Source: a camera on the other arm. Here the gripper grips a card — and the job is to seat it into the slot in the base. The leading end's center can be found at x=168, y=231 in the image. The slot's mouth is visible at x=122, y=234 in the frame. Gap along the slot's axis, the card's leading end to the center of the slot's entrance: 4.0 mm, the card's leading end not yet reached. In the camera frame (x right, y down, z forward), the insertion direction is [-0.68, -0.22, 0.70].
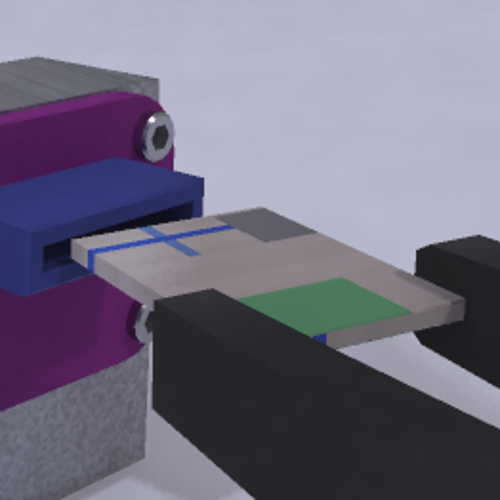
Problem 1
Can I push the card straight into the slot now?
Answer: No. Tilt the card's tail end 7° toward the top of the picture and 17° to the far side, pivoting on its leading end. Move the card 1.8 mm toward the bottom of the picture and 2.6 mm to the near side. Then push it straight in.
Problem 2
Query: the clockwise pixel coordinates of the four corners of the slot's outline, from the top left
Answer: x=42, y=246, x=193, y=200, x=192, y=224, x=42, y=272
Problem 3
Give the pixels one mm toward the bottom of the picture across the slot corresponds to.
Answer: 9.1
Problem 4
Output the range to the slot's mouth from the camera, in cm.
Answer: 14.5 cm
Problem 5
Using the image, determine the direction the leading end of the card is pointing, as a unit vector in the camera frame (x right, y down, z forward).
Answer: [-0.41, -0.27, 0.87]
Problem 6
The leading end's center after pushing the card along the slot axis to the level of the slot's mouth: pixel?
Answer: x=140, y=223
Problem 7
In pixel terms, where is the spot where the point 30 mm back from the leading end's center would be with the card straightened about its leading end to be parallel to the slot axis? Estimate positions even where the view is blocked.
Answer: x=418, y=302
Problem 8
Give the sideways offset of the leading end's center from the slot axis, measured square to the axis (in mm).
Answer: 3.2 mm
